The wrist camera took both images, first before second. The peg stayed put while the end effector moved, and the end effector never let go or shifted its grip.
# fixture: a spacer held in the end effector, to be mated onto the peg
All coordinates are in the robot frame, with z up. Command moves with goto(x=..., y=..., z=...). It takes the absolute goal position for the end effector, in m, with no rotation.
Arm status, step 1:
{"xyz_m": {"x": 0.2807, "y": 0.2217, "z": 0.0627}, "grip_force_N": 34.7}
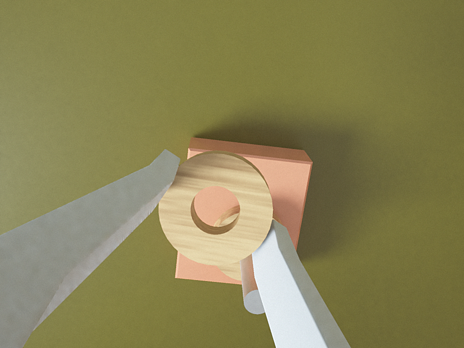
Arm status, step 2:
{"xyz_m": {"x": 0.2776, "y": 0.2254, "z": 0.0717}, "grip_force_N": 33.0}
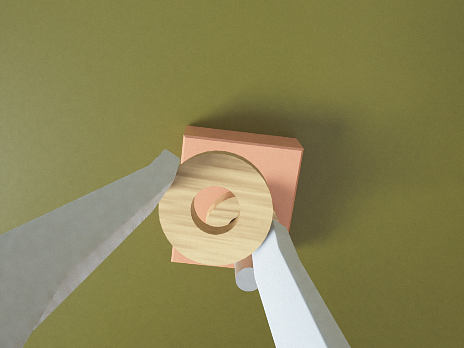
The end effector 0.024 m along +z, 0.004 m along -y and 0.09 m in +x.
goto(x=0.3676, y=0.2214, z=0.0957)
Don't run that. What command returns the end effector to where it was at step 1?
goto(x=0.2807, y=0.2217, z=0.0627)
